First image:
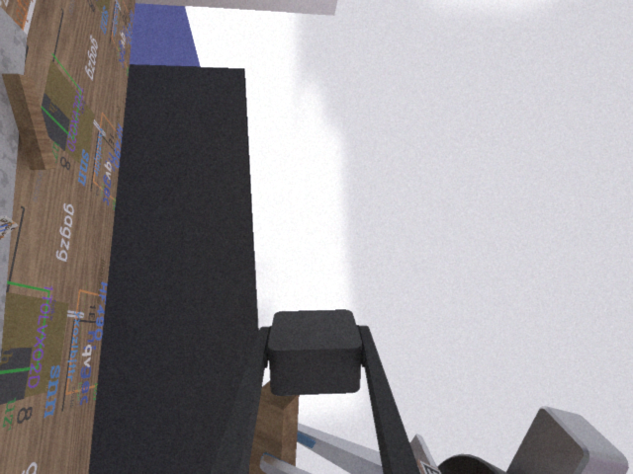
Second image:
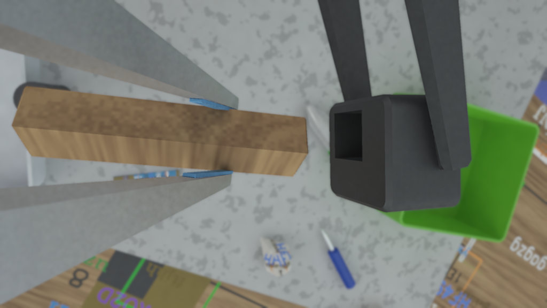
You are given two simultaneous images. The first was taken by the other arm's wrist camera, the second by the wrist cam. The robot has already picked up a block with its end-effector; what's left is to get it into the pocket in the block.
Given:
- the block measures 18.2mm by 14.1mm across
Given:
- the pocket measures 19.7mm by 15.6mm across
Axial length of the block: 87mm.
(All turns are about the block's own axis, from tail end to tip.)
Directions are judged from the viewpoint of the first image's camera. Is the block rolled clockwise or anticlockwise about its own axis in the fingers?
Clockwise
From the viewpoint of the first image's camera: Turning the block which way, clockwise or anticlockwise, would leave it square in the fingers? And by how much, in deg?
30 degrees anticlockwise
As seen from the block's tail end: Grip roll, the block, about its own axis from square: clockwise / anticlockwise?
Anticlockwise
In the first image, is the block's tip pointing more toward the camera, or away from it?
Toward
